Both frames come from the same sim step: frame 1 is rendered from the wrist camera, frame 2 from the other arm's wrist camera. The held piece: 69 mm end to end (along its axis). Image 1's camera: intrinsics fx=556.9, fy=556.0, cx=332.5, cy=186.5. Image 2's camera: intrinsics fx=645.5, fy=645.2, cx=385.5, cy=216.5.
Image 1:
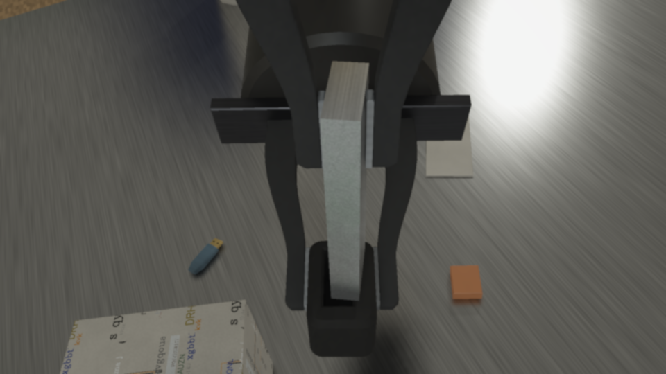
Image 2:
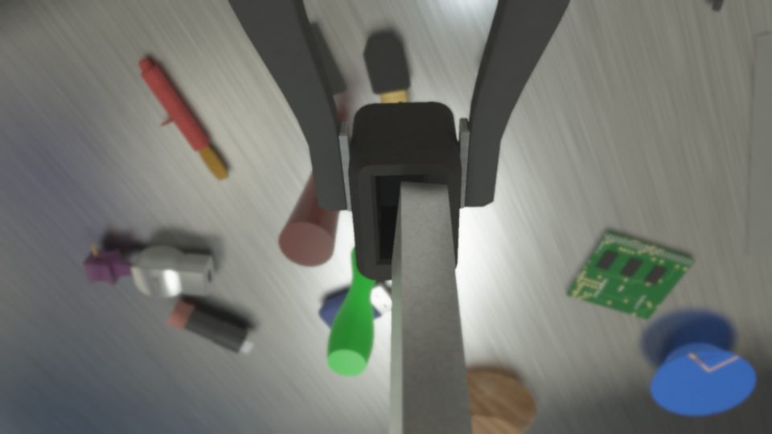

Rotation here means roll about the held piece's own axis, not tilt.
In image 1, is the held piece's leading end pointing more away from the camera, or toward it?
away

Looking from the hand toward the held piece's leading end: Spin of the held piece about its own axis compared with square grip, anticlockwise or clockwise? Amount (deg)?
clockwise, 7°
